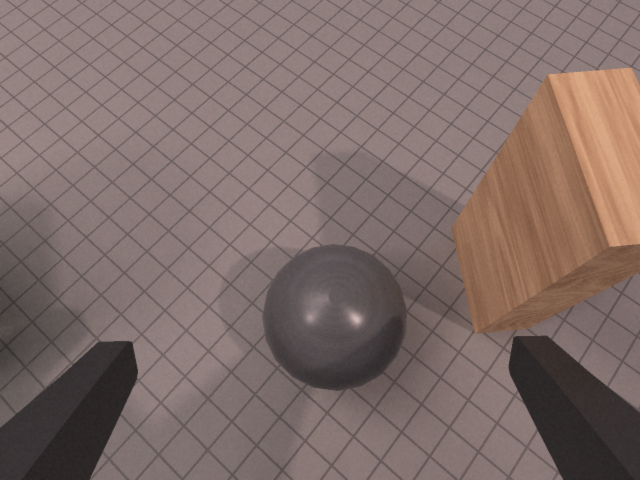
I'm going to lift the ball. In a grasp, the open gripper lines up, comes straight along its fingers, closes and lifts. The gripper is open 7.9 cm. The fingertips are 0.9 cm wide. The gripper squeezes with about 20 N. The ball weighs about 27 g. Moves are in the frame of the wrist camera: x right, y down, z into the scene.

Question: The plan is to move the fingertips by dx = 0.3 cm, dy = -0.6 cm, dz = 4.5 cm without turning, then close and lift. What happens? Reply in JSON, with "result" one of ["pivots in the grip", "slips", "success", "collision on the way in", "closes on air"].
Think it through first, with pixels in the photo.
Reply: Open fingertips: (204, 301) and (460, 298)
Their height above the table: 2.5 cm
Way in: clear.
The fingers overlap it by 2.3 cm from their tips.
Width at the pads: 4.3 cm
Once gripped, the pads press on it head-on.
Weight: about 27 g
Center of mass: (334, 315)
The pads can hold that.
Answer: {"result": "success"}
